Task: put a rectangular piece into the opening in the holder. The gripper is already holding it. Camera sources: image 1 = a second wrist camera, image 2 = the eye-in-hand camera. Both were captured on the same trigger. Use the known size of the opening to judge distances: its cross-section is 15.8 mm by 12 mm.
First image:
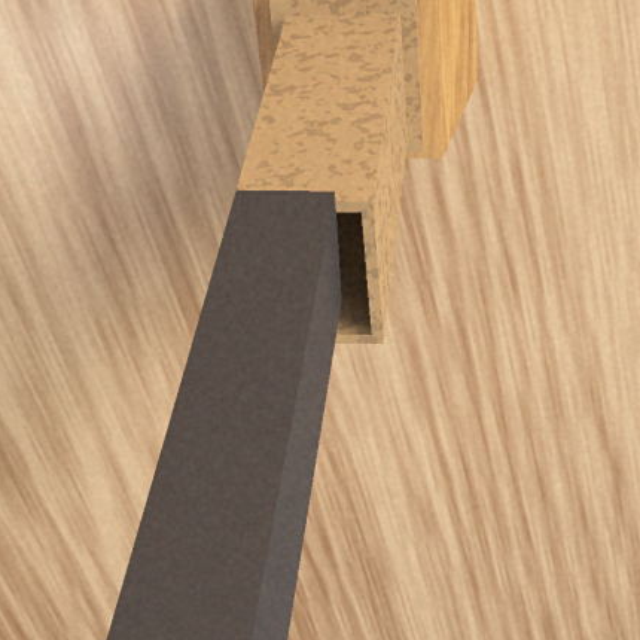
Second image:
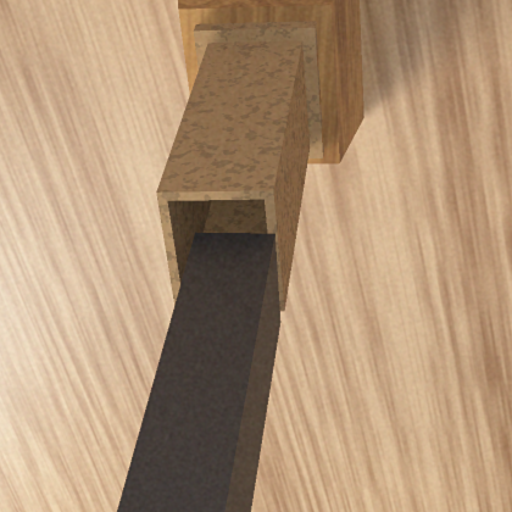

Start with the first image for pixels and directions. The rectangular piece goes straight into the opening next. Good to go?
No. Shift the rectangular piece 3 mm right and 3 mm away from the camera. Then guide it straight in.
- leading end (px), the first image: (290, 247)
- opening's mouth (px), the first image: (310, 275)
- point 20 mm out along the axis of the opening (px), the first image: (286, 396)
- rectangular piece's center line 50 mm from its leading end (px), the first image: (210, 610)
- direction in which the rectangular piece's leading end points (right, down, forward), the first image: [0.06, -0.60, 0.80]
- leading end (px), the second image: (239, 278)
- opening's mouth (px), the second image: (222, 253)
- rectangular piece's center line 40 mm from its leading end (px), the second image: (191, 502)
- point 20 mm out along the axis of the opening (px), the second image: (199, 351)
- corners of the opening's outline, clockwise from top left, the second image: (167, 200), (264, 199), (274, 303), (183, 304)
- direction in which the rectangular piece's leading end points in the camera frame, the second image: [0.06, -0.60, 0.80]
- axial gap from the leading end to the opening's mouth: 0 mm
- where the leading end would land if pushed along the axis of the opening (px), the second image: (239, 277)
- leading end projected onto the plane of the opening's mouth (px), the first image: (290, 246)

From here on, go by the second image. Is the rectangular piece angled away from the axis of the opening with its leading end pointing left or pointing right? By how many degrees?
0°
